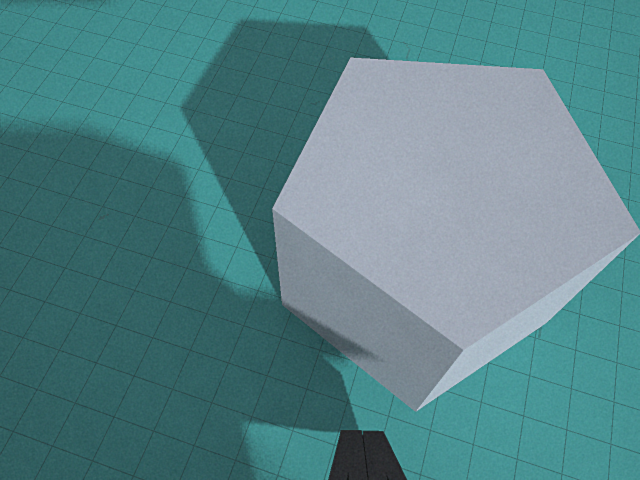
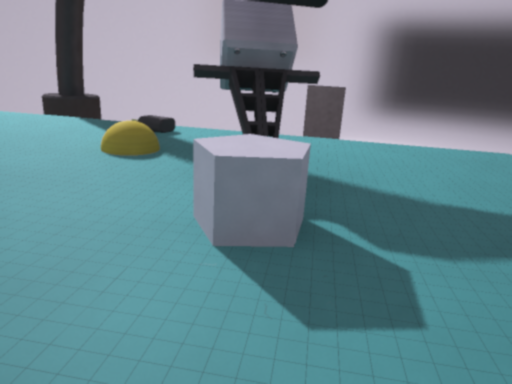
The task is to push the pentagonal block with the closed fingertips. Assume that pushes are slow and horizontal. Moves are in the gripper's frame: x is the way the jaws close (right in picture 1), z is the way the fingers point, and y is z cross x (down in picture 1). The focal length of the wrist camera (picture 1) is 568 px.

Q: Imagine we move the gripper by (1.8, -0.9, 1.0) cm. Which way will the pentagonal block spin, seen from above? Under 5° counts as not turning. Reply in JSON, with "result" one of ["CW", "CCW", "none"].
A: {"result": "CCW"}
